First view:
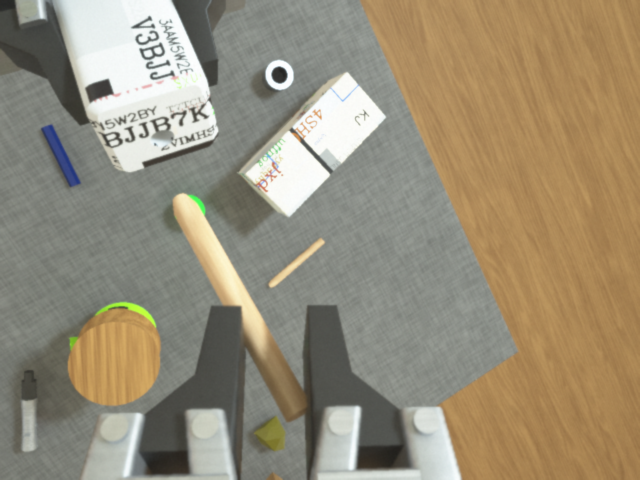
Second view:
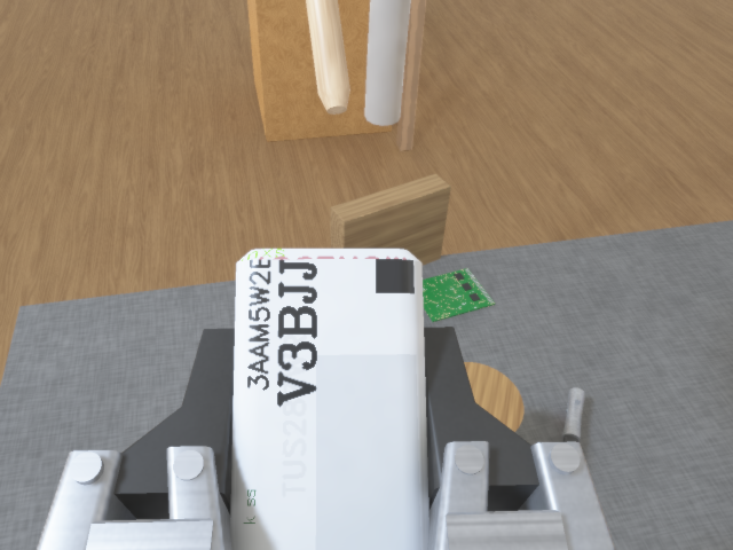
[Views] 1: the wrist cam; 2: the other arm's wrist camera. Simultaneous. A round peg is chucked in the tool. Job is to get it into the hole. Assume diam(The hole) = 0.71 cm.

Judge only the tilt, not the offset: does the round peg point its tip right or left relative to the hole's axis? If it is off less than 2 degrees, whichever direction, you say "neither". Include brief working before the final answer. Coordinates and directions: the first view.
Tip at (179, 198)
50 mm back along its center line: (275, 370)
If it were straight, that would be at (248, 385)
The difference has a component of 30.0 px right
At about 4.77 px/mm, that's 30.0 / 4.77 = 6.3 mm
Its back end leans asin(6.3 / 50) = 7° that way, so its tip points left
Answer: left
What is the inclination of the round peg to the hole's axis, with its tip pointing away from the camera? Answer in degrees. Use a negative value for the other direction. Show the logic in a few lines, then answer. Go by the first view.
If it were straight, the round peg would be seen about 57° from end-on
It's seen about 55° from end-on
Its back end leans 57 - 55 = 2° toward the camera, so its tip points away from the camera
Answer: 2
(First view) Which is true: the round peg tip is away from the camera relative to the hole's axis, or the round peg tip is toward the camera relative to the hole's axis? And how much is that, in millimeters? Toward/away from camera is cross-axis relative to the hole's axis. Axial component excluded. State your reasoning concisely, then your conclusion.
The first view: tip at (179, 198), hole at (162, 138)
The second view: tip at (336, 110), hole at (330, 267)
Let g be the gap along the axis, d the offset away from the first view's camera, and s the offset to the right in the first view
s ≈ -1.2 mm
In the first view it looks 15.2 mm out along the axis: 0.77 g + 0.63 d = 15.2
In the second view it looks 29.8 mm out along the axis: 0.98 g - 0.19 d = 29.8
Solving: g = 28.4 mm, d = -10.5 mm
Answer: toward, 10.5 mm
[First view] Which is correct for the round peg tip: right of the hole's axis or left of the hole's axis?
left
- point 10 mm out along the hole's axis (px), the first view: (172, 165)
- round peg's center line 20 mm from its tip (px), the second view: (323, 12)
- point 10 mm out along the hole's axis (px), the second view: (330, 218)
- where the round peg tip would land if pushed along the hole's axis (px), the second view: (337, 256)
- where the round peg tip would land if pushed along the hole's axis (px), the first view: (149, 115)
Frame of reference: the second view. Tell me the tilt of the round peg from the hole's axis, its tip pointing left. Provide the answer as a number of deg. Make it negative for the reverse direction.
-7
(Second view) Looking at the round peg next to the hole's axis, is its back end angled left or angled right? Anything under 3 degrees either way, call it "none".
left
